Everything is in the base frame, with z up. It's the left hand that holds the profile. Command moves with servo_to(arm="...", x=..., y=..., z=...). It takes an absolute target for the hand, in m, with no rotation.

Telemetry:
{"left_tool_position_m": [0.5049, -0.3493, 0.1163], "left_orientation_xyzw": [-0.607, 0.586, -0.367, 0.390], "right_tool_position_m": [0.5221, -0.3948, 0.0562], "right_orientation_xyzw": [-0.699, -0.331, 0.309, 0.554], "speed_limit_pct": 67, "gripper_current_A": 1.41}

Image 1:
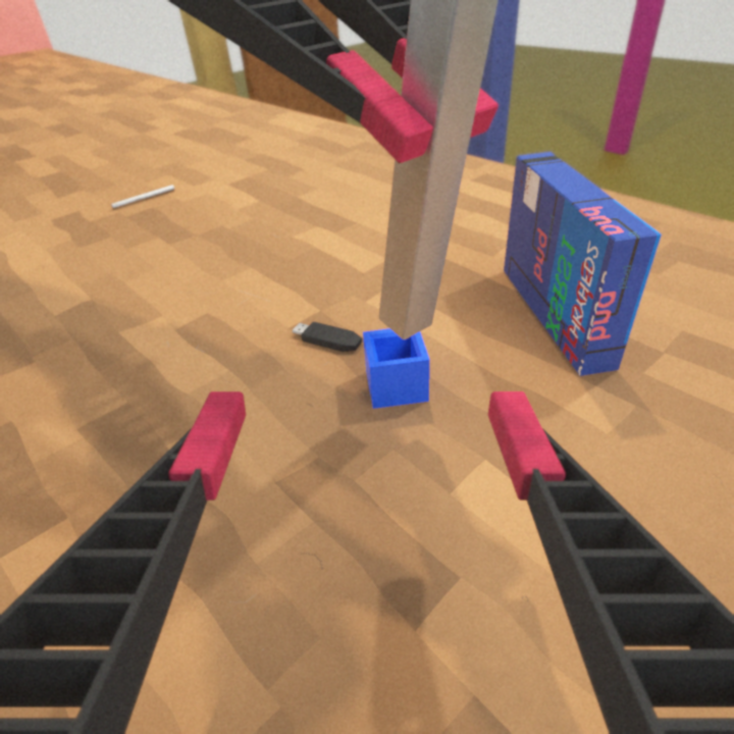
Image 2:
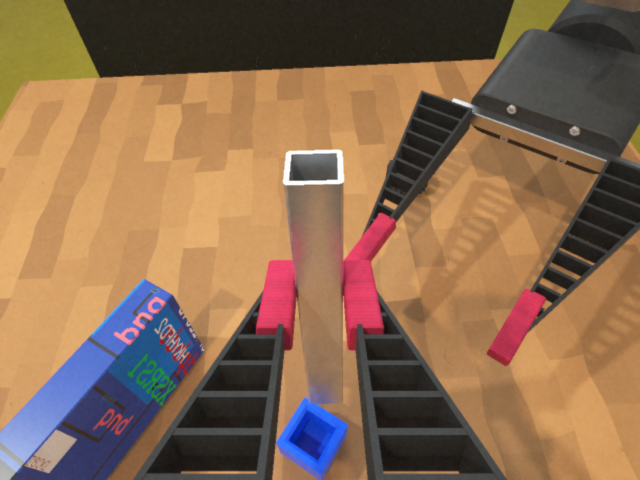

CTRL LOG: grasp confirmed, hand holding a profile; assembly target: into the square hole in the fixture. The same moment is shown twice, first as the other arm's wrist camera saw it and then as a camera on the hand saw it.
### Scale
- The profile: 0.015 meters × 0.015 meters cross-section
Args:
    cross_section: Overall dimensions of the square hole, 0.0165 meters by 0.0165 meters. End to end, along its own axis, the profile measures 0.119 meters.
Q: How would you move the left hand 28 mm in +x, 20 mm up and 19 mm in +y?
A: servo_to(arm="left", x=0.5329, y=-0.3303, z=0.1363)
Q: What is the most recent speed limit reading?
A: 67%
